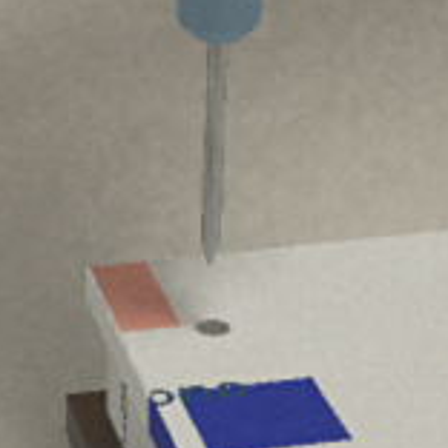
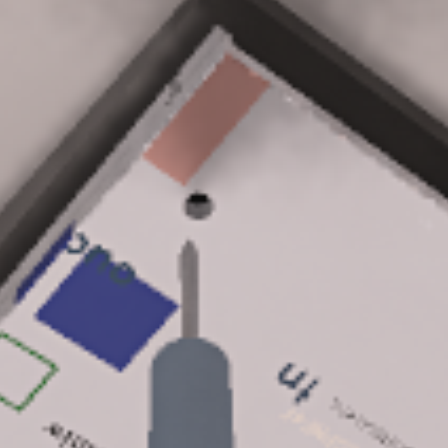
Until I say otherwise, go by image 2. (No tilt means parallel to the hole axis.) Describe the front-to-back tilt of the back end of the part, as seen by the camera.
Leaning away from the camera
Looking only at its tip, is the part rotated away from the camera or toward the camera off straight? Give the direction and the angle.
Toward the camera, 2°
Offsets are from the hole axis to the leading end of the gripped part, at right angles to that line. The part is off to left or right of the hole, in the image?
Left
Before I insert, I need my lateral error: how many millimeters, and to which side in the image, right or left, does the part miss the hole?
1.4 mm, left
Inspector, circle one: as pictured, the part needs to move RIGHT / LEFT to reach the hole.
Right
